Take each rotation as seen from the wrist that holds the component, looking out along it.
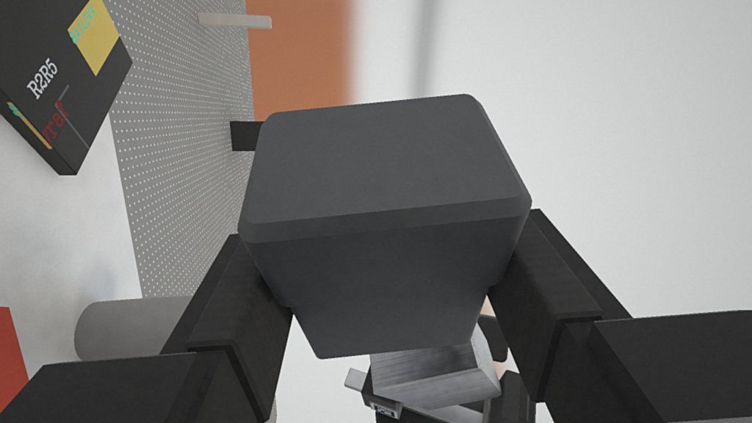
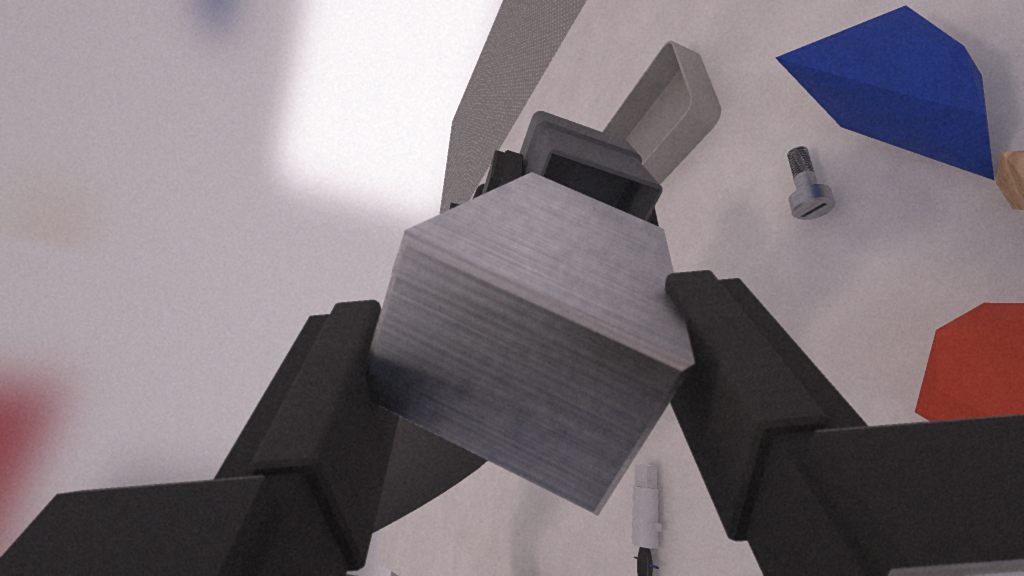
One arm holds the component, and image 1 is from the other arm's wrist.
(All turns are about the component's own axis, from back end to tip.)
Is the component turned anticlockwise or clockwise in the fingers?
Clockwise
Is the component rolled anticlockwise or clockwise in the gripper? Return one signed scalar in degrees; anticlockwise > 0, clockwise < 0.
-26
